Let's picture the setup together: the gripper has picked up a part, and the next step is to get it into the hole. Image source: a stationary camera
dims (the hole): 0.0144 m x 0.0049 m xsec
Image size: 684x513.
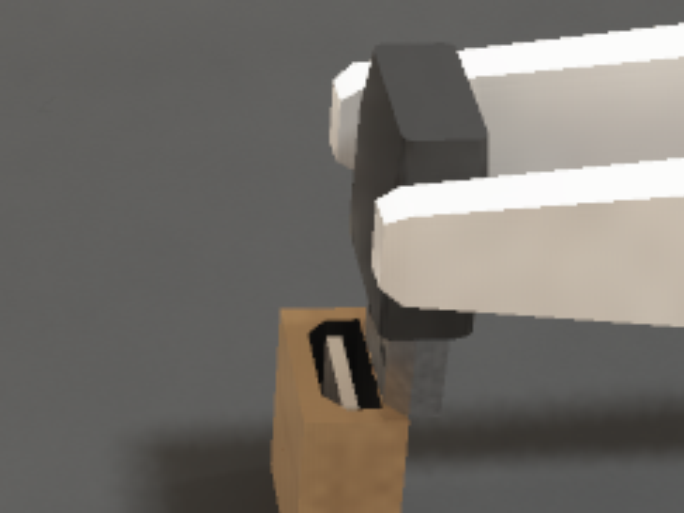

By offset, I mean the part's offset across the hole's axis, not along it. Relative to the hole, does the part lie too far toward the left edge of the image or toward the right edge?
It lies too far toward the right edge.
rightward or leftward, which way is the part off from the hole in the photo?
rightward
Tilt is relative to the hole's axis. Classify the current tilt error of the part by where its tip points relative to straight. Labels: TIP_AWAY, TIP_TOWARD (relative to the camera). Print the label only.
TIP_AWAY
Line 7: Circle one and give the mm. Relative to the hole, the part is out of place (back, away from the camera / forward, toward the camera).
Forward, toward the camera, 1.3 mm
